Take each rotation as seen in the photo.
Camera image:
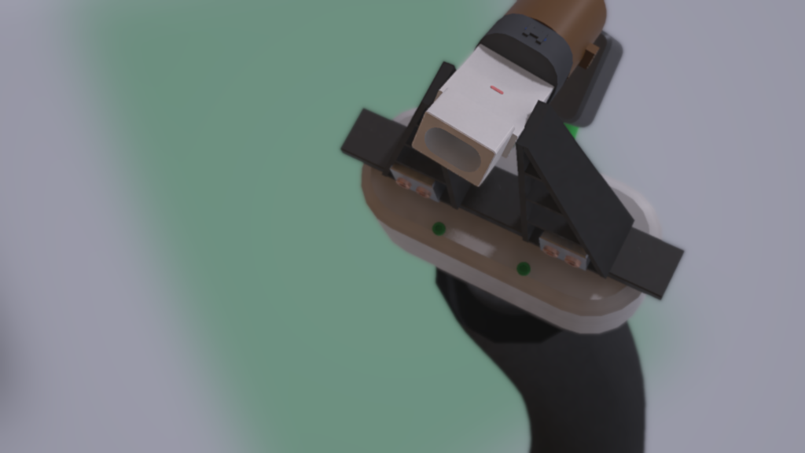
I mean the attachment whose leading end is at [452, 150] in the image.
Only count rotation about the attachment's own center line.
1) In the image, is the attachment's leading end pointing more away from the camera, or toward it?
toward
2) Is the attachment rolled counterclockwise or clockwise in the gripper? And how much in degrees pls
clockwise, 10°
